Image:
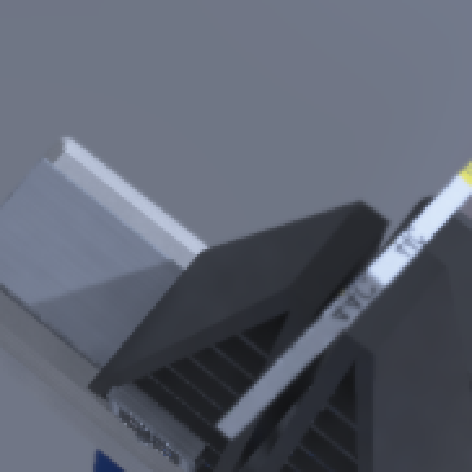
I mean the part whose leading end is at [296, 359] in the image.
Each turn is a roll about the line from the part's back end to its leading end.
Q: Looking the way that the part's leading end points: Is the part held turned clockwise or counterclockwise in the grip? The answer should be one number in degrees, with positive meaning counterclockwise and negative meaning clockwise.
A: 6.0

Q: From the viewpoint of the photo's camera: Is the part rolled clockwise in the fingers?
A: Yes

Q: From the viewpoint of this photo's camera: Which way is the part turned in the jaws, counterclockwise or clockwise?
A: Clockwise

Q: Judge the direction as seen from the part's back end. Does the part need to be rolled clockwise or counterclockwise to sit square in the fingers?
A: Clockwise
